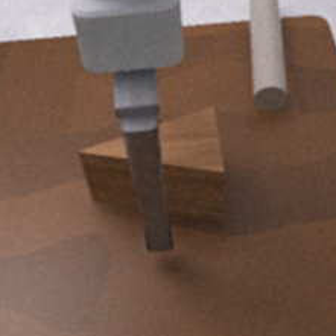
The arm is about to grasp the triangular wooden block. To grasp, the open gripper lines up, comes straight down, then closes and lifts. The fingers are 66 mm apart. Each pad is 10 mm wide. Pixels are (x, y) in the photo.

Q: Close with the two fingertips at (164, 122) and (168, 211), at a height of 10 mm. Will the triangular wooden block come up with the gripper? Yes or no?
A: Yes
